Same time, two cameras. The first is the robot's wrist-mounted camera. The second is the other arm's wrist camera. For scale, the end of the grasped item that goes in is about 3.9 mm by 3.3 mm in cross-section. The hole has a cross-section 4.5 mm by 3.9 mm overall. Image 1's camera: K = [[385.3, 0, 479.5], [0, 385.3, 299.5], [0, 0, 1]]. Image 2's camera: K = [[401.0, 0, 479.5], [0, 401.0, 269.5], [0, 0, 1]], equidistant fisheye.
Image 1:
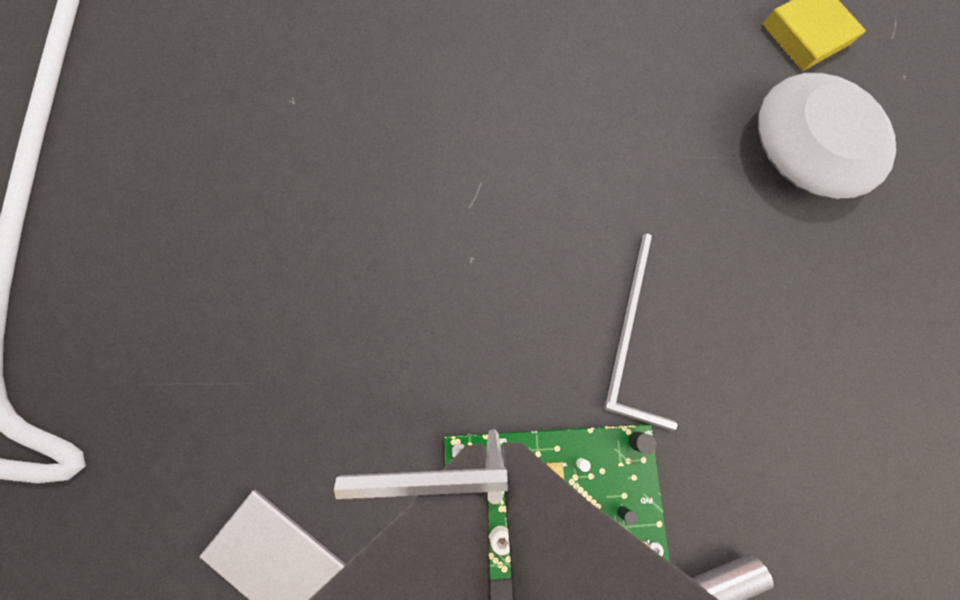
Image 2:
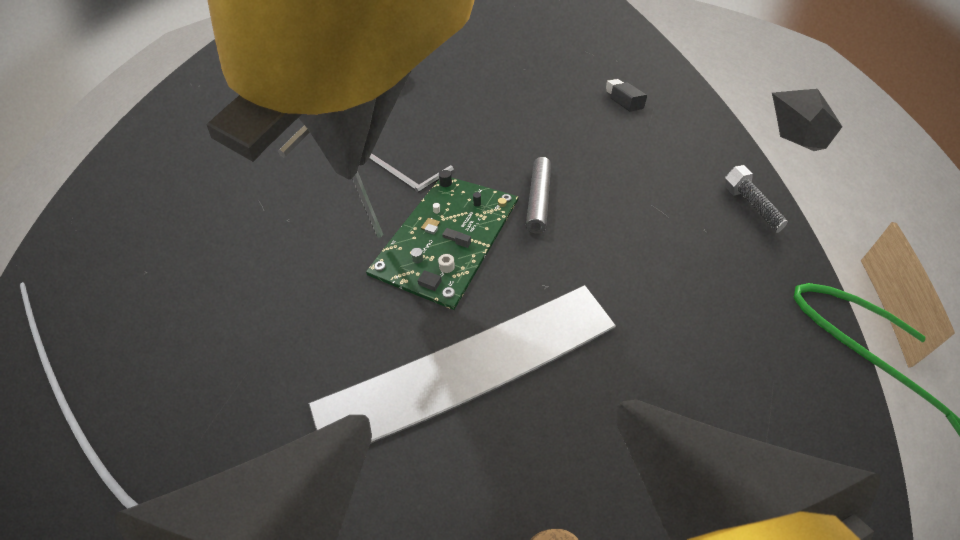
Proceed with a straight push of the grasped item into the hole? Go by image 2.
No. Swing the grasped item's tail end 5° right and 3° away from the camera, pivoting on its tip. Move the grasped item 0.0298 m right and 0.0227 m towards the camera. Then slide it straight in.
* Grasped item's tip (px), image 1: [493, 434]
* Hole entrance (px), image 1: [502, 543]
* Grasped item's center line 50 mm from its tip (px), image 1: [494, 455]
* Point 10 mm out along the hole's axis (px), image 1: [505, 555]
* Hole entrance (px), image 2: [446, 259]
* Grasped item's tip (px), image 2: [379, 235]
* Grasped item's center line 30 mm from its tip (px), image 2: [362, 194]
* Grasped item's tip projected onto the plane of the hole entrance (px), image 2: [381, 239]
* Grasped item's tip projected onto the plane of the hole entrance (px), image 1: [492, 433]
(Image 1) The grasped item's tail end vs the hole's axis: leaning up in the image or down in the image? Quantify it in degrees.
Up, 1°
